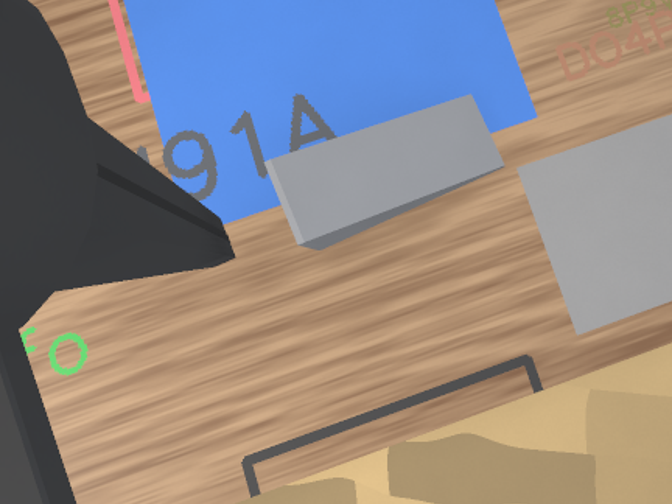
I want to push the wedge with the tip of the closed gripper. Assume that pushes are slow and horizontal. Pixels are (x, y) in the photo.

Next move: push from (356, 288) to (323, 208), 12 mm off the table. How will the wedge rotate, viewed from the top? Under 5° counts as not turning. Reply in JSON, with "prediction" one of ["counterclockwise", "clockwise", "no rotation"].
{"prediction": "clockwise"}
